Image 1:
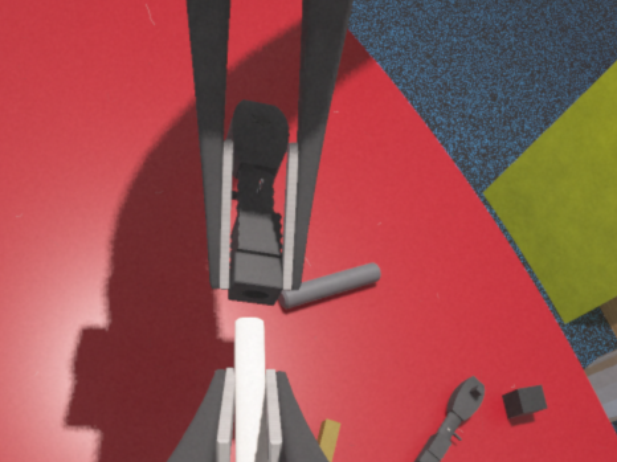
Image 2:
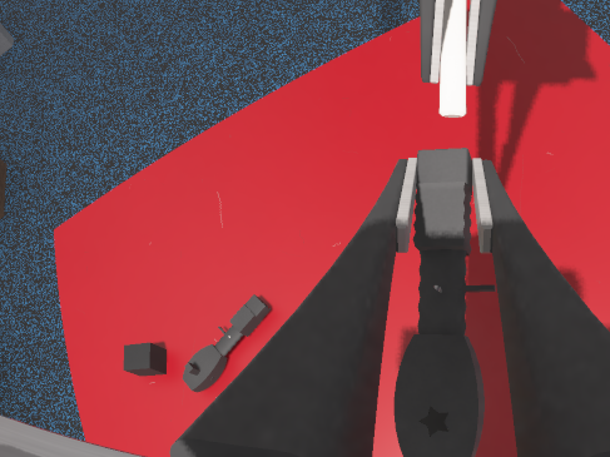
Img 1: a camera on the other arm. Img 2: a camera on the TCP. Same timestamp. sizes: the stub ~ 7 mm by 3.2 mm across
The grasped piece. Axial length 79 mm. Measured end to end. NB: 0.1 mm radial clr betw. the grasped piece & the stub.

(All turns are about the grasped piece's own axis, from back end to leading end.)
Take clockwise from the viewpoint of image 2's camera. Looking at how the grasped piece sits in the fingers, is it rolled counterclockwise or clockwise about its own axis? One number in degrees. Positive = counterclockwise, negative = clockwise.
11
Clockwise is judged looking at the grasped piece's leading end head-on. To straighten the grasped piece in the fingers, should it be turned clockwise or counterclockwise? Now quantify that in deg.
11° counterclockwise
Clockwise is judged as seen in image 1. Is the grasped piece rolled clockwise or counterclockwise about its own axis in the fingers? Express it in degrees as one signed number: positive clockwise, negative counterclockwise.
11
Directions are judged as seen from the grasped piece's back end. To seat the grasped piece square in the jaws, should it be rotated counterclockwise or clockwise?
clockwise
